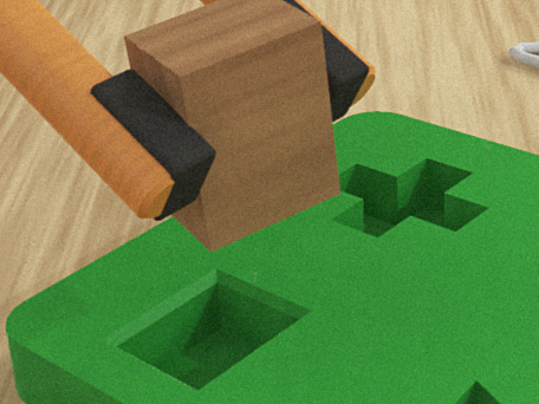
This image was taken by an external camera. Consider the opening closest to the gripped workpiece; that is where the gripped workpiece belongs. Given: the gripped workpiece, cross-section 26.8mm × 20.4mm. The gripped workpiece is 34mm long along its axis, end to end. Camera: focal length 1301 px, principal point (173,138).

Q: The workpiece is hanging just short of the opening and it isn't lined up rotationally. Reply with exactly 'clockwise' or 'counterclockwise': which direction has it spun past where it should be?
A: clockwise
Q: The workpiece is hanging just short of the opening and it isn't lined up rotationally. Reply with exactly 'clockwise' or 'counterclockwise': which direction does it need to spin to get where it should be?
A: counterclockwise
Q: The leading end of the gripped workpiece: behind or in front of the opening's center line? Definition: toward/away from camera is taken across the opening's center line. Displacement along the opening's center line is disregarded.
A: behind
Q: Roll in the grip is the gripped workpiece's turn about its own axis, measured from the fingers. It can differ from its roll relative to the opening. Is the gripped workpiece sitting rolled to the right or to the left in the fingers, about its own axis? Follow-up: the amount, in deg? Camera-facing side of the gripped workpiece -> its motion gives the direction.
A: 17° left
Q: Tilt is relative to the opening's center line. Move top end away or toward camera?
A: away
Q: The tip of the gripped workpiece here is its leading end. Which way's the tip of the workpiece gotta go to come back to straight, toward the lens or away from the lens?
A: Toward
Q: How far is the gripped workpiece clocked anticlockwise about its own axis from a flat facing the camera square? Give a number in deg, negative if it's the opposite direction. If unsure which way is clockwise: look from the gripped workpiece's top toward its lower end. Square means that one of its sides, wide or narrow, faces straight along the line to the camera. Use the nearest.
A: +26
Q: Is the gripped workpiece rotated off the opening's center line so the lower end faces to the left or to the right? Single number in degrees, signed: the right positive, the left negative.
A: +4
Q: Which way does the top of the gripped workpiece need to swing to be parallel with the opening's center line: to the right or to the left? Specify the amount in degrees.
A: 4° right
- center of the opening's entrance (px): (207,325)
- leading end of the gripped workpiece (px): (247,198)
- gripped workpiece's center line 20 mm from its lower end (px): (232,103)
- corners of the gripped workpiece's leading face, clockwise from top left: (156,202), (279,149), (340,194), (211,252)
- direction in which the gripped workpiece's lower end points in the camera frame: [0.16, 0.85, 0.50]
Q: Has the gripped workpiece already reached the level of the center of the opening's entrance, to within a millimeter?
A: no
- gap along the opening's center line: 24.6 mm
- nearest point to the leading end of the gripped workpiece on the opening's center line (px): (197,211)
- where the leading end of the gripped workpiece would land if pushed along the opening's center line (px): (255,311)
